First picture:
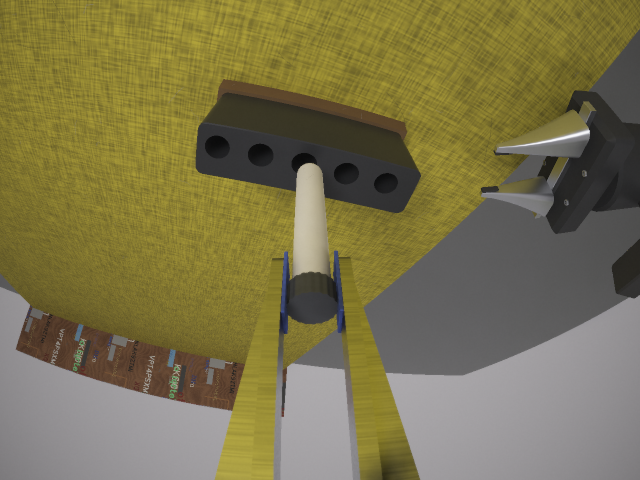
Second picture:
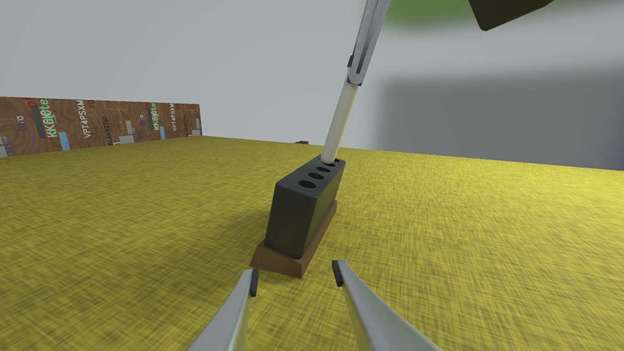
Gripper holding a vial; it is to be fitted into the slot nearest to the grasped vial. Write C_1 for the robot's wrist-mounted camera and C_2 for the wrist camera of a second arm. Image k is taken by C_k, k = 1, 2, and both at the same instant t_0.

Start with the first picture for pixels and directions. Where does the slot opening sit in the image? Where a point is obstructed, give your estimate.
(304, 164)
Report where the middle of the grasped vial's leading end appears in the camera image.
(309, 170)
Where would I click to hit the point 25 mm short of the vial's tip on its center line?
(310, 193)
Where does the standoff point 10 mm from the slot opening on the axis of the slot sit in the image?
(303, 173)
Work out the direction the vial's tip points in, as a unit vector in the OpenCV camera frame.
[-0.03, -0.64, 0.77]
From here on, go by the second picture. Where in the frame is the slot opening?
(323, 169)
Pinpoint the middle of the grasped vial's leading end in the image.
(325, 163)
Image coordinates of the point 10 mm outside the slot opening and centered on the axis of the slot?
(325, 160)
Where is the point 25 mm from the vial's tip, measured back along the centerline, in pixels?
(333, 139)
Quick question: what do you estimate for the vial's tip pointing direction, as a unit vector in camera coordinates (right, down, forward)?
[-0.28, 0.90, 0.33]
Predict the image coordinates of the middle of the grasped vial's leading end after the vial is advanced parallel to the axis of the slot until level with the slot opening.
(323, 170)
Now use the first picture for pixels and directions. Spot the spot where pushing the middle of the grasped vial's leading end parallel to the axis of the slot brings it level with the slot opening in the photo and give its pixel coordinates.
(309, 163)
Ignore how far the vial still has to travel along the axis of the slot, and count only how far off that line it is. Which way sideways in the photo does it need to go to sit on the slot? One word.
left
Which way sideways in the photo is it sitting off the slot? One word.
right
